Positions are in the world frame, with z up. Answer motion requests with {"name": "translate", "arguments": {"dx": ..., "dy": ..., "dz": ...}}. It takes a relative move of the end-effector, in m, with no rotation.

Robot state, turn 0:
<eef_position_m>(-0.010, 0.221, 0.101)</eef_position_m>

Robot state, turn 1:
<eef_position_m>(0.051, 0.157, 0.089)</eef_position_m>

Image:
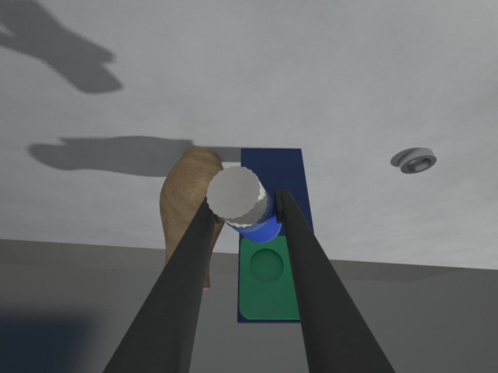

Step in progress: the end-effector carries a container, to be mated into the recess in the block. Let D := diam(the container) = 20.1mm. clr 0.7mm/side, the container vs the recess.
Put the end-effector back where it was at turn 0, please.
{"name": "translate", "arguments": {"dx": -0.061, "dy": 0.064, "dz": 0.012}}
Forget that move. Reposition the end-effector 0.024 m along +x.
{"name": "translate", "arguments": {"dx": 0.024, "dy": 0.000, "dz": 0.000}}
